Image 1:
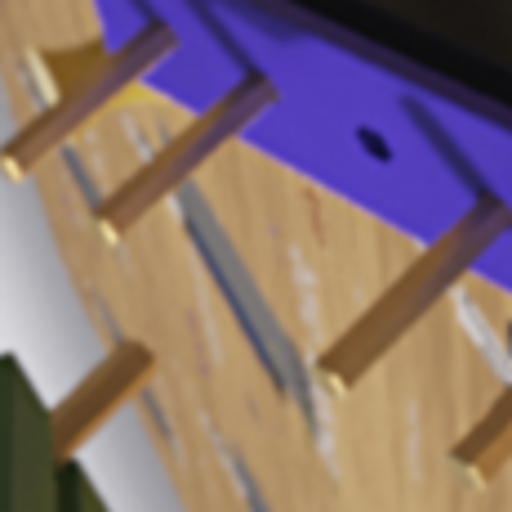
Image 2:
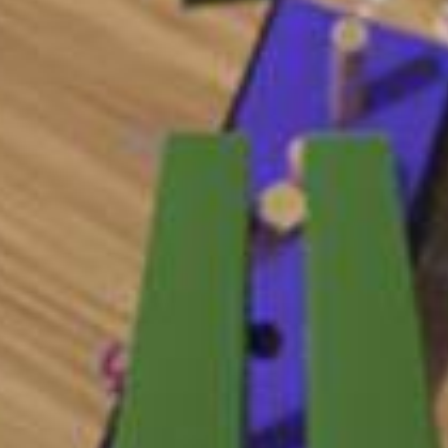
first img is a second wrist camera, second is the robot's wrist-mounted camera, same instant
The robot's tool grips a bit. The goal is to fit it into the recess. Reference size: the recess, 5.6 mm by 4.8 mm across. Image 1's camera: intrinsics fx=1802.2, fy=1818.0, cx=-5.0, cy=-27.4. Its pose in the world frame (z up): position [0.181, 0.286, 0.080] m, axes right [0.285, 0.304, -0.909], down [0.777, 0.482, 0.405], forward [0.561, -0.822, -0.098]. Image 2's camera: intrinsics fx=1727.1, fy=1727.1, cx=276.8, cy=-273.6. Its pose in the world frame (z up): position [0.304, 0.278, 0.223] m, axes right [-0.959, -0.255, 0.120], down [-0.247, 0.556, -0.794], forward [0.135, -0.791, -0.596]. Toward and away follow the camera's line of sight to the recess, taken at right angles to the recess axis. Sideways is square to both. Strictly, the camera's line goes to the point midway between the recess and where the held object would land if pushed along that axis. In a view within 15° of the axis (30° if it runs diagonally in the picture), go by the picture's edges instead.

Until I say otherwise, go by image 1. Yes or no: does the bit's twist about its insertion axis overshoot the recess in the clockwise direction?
No
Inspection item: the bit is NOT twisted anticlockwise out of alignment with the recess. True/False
False
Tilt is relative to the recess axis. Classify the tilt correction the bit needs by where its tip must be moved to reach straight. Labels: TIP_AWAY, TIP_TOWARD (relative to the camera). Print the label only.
TIP_TOWARD
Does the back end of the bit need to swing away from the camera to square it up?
Yes
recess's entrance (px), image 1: (373,144)
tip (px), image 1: (142,354)
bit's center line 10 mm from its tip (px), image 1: (77,417)
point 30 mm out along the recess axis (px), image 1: (181,324)
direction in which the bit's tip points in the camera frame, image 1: [0.68, -0.50, 0.53]
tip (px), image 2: (259,251)
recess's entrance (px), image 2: (264,340)
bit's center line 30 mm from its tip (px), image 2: (282,209)
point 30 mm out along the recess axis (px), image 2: (262,275)
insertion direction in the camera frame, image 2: [0.00, 0.54, 0.84]
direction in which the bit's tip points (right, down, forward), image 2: [-0.08, 0.41, 0.91]
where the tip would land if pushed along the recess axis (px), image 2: (262,329)
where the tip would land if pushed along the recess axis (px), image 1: (366,144)
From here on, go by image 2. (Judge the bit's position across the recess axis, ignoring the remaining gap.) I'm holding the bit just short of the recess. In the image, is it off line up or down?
up
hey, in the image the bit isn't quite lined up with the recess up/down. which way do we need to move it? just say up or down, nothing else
down
